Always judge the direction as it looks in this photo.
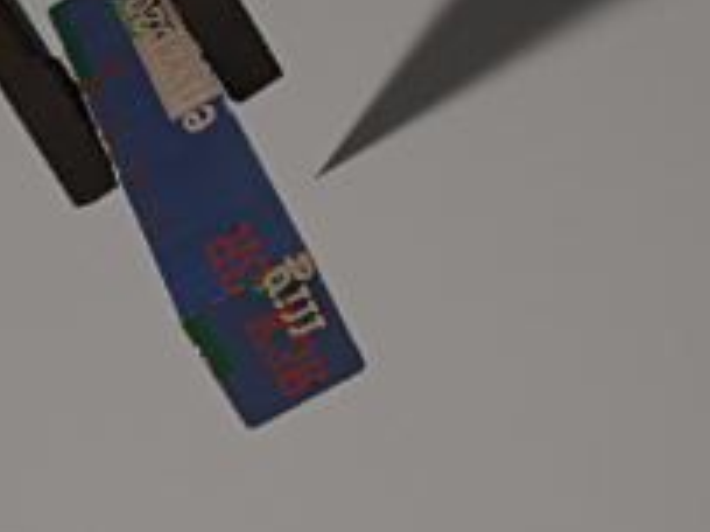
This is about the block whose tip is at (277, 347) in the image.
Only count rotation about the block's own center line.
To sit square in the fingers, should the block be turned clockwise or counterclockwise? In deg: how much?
counterclockwise, 5°
